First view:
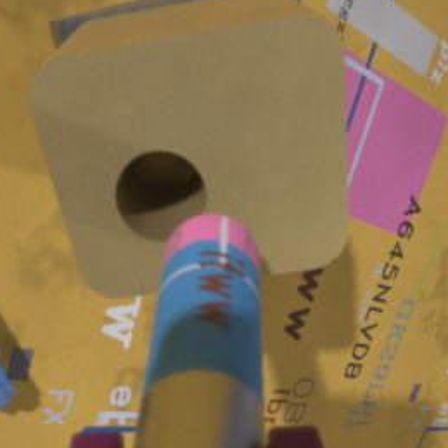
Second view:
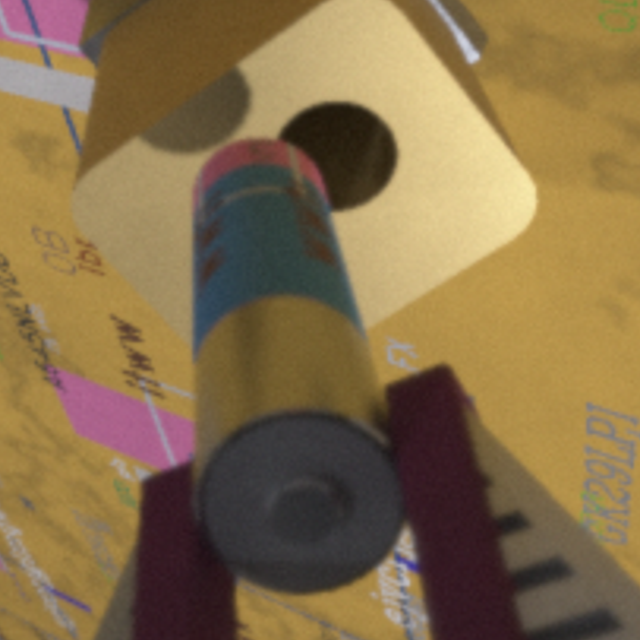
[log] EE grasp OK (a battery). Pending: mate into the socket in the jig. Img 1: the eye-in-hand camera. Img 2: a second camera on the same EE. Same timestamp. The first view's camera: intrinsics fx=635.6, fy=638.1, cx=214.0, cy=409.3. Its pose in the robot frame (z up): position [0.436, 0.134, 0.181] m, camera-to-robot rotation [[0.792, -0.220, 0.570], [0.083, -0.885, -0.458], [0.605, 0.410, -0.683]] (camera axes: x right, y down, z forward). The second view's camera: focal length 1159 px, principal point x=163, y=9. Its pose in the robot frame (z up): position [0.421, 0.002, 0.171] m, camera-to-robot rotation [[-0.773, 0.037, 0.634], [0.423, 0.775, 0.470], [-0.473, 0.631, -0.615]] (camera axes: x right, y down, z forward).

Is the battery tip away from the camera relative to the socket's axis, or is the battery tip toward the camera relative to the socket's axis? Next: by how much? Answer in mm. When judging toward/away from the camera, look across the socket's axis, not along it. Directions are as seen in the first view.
Away, 7 mm
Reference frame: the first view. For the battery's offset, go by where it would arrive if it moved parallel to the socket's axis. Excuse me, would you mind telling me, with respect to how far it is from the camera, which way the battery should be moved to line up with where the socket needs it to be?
Nearer the camera
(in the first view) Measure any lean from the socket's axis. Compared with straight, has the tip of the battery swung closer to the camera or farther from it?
closer
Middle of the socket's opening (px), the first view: x=161, y=198
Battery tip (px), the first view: x=212, y=257
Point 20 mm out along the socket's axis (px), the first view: x=158, y=235
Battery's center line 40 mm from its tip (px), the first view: x=203, y=393
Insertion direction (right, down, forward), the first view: [-0.04, -0.60, 0.80]
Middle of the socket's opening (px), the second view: x=334, y=157
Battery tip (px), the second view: x=257, y=198
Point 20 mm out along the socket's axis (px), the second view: x=350, y=230
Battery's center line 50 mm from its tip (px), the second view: x=287, y=404
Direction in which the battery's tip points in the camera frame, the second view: [0.02, -0.24, 0.97]
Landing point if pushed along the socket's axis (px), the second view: x=253, y=150
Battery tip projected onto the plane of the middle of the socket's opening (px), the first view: x=209, y=230
